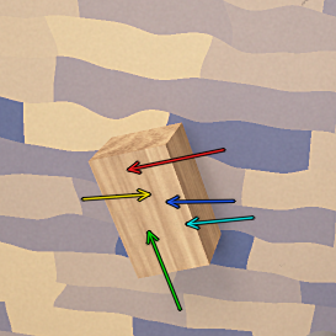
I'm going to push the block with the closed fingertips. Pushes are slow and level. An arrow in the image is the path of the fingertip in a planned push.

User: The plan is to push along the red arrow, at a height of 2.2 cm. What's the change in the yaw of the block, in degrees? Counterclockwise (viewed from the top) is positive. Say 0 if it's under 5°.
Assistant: 43
